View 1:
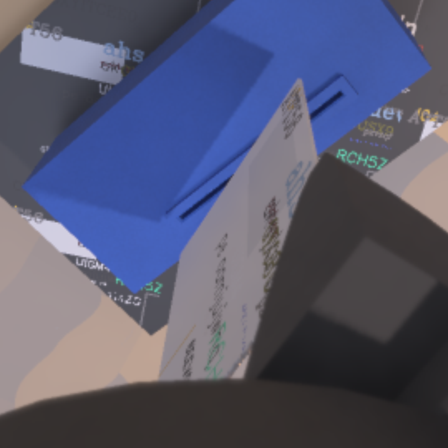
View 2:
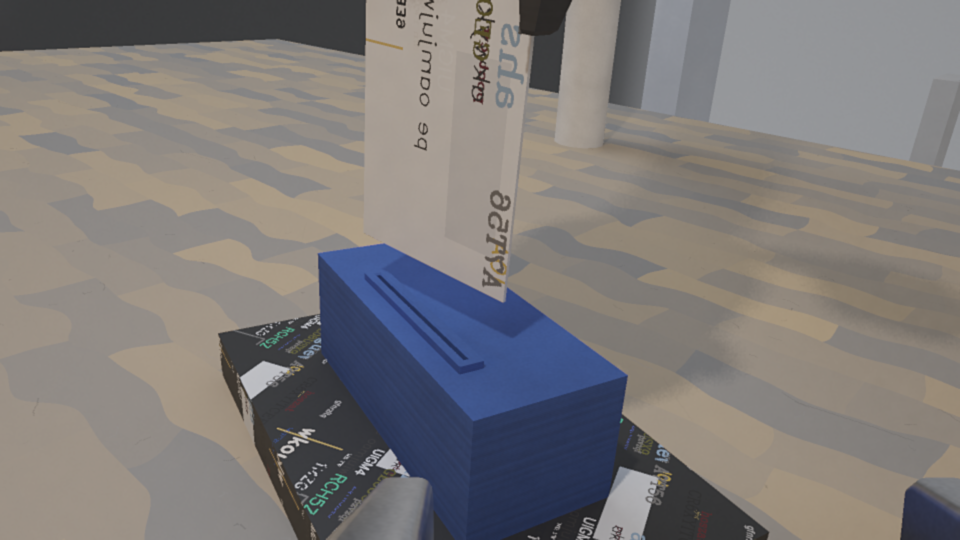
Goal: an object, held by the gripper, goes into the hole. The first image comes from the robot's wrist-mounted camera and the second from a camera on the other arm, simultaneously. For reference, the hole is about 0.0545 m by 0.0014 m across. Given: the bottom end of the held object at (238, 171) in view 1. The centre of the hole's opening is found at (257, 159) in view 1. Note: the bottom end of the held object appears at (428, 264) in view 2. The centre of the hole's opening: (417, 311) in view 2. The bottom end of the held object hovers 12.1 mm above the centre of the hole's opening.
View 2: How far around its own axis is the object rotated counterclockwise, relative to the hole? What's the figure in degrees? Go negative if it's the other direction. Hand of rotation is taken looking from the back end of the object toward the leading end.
+17
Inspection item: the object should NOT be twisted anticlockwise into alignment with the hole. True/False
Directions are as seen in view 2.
True
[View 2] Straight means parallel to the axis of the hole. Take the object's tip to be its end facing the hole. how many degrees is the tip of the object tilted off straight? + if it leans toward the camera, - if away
-2°
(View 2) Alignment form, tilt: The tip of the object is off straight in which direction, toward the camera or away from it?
The tip is off straight by 2° away from the camera.
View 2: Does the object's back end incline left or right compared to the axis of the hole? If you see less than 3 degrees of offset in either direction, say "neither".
neither
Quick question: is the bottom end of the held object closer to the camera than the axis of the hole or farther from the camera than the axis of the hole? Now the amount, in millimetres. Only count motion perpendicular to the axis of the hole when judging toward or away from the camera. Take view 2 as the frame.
4 mm farther
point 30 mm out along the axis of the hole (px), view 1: (253, 209)
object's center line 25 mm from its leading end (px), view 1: (236, 212)
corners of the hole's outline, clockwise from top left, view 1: (181, 215), (337, 93), (340, 97), (184, 219)
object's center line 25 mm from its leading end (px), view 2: (433, 176)
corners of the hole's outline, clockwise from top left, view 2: (377, 275), (381, 274), (467, 355), (462, 357)
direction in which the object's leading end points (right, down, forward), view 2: [-0.08, 0.90, 0.43]
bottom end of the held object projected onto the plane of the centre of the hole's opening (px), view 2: (427, 305)
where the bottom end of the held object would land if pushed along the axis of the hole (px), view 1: (240, 152)
